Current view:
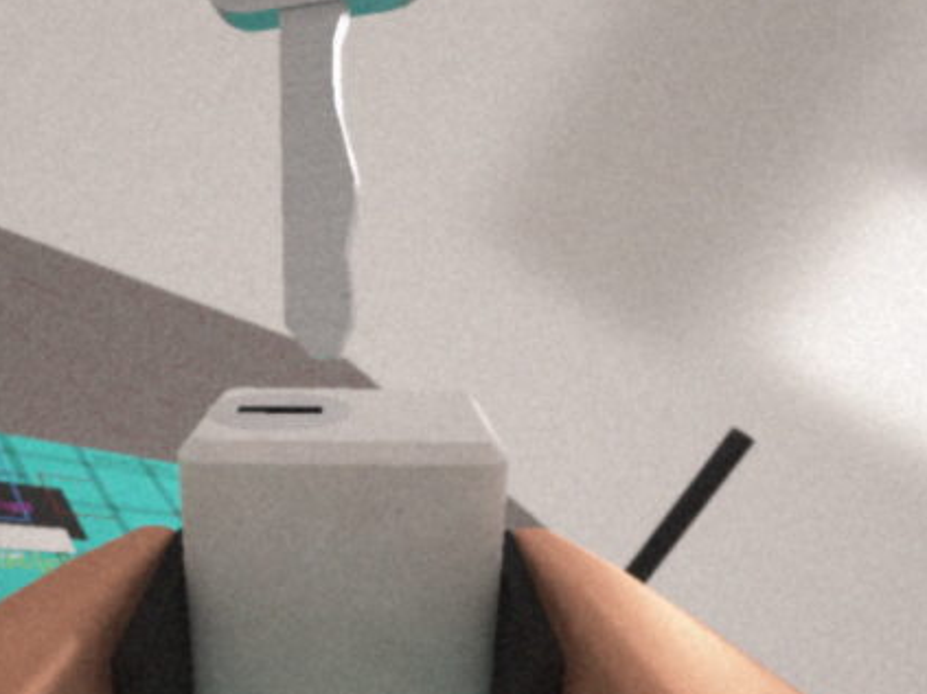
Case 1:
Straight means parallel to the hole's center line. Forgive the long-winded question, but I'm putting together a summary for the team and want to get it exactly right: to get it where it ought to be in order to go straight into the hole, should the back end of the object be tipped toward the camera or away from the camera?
Toward
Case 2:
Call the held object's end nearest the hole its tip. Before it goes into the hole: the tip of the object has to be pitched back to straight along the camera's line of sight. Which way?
Away from the lens
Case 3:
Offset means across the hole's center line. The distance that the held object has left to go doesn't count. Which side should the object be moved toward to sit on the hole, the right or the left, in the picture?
left
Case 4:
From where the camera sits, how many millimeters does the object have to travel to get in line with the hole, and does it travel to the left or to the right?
4 mm, to the left
